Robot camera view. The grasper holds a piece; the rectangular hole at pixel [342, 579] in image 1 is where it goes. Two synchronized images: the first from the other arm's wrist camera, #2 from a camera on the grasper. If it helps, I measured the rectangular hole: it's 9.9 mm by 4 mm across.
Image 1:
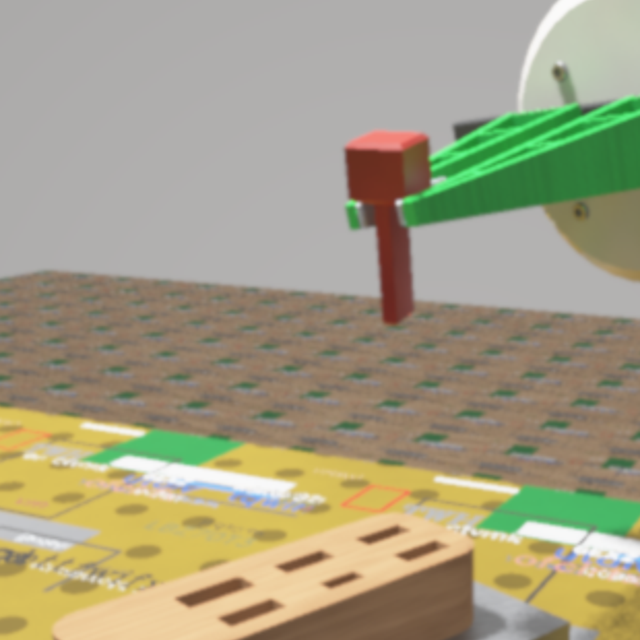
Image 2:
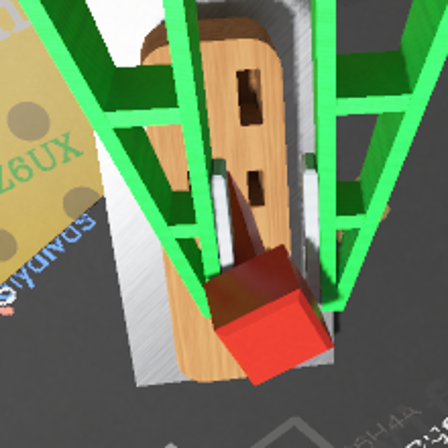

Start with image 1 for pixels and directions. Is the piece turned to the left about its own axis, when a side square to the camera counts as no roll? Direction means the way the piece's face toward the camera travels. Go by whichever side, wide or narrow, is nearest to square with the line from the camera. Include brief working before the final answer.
Across its tip, its midline runs from (392, 317) to (405, 319)
Square to the camera, that would run from (392, 319) to (405, 318)
So it's rolled about 27° to the left
Final answer: Yes
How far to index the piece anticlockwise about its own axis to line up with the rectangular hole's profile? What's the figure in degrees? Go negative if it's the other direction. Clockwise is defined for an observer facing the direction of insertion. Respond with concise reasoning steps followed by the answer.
Across its tip, its midline runs from (392, 317) to (405, 319)
Matched to the rectangular hole, that would run from (394, 317) to (403, 320)
So it's rolled about 23° anticlockwise
Final answer: -23
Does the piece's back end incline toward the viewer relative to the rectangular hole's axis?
Yes
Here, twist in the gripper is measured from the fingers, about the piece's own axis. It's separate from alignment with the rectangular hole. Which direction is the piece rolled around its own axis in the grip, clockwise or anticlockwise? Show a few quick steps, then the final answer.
Across its tip, its midline runs from (392, 317) to (405, 319)
Square in the fingers, that would run from (394, 317) to (403, 320)
So it's rolled about 21° anticlockwise
Final answer: Anticlockwise
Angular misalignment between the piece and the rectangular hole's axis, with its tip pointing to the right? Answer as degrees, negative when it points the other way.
3
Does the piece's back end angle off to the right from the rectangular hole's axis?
No
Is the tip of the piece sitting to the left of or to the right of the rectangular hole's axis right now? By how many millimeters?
Right, 13.7 mm
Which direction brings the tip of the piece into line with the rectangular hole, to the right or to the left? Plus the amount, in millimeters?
Left, 13.7 mm
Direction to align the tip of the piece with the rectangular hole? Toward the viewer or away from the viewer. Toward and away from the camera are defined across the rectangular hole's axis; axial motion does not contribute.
Toward
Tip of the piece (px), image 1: (398, 318)
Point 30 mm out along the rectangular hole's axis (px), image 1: (338, 449)
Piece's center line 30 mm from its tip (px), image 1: (390, 184)
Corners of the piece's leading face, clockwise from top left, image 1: (384, 324), (401, 311), (413, 312), (396, 325)
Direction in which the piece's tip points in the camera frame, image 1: [0.04, 0.88, 0.47]
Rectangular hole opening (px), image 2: (256, 189)
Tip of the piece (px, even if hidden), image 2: (230, 193)
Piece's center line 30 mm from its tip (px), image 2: (264, 300)
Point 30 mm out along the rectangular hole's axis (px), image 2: (270, 247)
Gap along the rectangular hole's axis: 53.4 mm
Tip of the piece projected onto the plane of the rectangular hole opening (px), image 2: (213, 96)
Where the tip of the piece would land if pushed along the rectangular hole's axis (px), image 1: (401, 539)
